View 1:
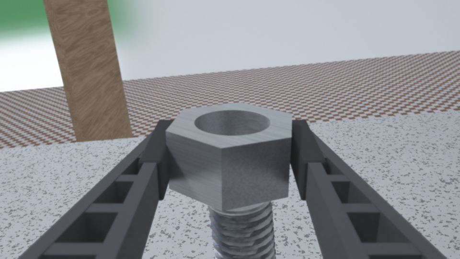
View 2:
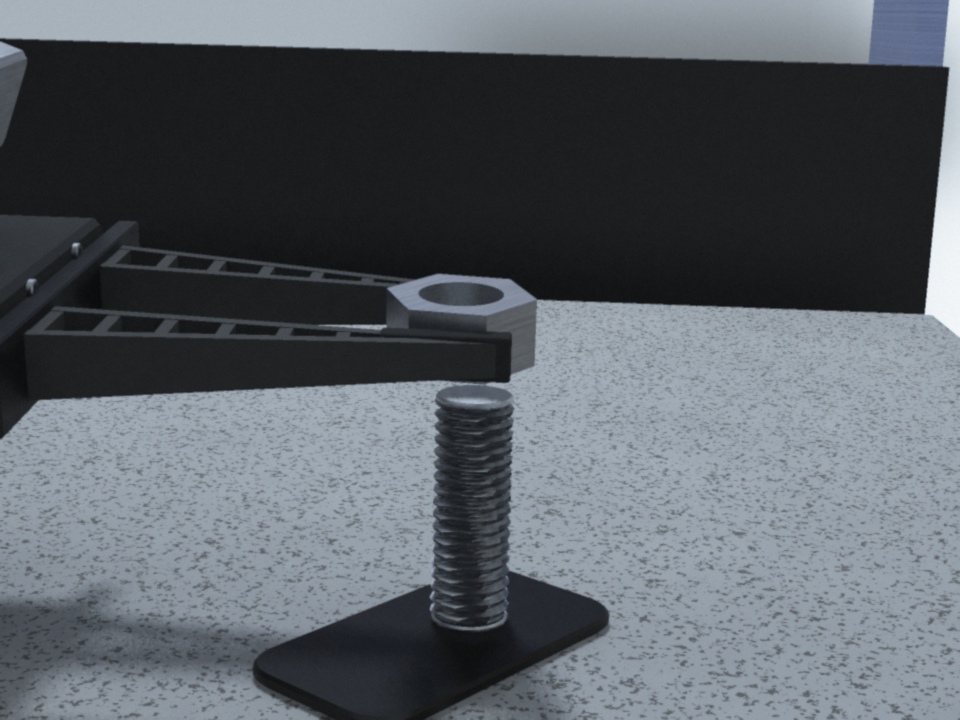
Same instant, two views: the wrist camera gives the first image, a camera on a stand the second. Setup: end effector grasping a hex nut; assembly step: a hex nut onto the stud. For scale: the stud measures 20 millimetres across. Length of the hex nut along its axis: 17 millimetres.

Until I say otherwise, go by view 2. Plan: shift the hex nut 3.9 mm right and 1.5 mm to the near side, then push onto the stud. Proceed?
Not yet. Swing the hex nut's top 5.4 degrees to the far side, pivoting on its lower end. Then make that move, and push it straight on.
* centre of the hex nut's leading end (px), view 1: (232, 177)
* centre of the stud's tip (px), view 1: (239, 195)
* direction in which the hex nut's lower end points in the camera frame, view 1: [0.00, 0.94, 0.35]
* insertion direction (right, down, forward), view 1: [0.09, 0.93, 0.35]
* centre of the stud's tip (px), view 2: (475, 394)
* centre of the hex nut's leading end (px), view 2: (459, 360)
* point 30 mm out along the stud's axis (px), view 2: (478, 273)
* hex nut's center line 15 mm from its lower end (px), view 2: (461, 301)
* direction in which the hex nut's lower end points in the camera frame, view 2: [-0.02, 0.95, 0.32]
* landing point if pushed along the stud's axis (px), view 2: (459, 392)
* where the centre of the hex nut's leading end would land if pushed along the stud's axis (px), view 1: (234, 202)
